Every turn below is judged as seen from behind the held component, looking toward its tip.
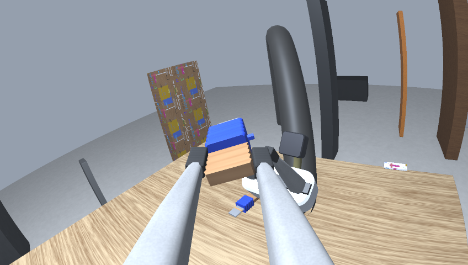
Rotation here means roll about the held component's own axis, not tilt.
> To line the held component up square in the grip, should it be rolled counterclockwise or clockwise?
Clockwise
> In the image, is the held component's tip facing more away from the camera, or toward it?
Away
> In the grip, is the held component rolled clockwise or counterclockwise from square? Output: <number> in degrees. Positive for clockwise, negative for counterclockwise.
-18
